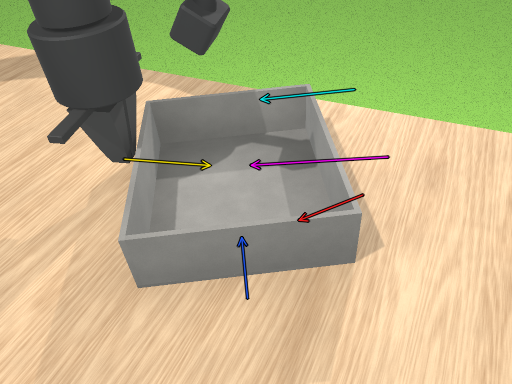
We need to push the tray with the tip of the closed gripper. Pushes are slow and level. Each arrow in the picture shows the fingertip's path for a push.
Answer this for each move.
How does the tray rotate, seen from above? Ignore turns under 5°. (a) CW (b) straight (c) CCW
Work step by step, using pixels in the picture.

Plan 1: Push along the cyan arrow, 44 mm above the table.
Center of mass: (237, 178)
Path: (354, 89) to (260, 99)
Looking along the push, its line passes 77 mm right of the center of mass.
Pushing on the right turns it counterclockwise.
Answer: c
